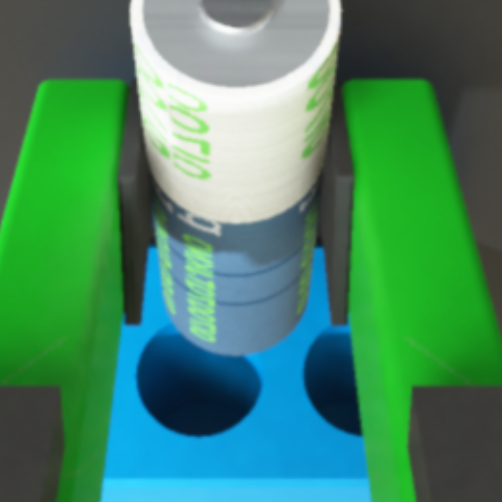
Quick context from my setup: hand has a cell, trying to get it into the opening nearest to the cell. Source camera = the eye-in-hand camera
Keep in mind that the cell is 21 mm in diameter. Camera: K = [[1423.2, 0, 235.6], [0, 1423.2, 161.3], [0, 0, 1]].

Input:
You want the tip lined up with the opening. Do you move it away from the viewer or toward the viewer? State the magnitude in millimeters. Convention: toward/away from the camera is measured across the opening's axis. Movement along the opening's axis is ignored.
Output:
Away, 2 mm
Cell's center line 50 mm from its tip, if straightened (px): x=236, y=109
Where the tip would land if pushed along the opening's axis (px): x=236, y=383
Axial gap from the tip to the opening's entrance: 41 mm
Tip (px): x=236, y=287
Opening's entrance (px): x=199, y=375
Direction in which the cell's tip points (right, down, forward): [0.00, 0.48, 0.88]
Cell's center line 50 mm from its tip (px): x=236, y=109
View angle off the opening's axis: 20.0°

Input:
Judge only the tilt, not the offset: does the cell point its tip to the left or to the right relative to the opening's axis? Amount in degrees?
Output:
0.0°

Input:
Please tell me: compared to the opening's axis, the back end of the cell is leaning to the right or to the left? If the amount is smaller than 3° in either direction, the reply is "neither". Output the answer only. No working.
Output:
neither
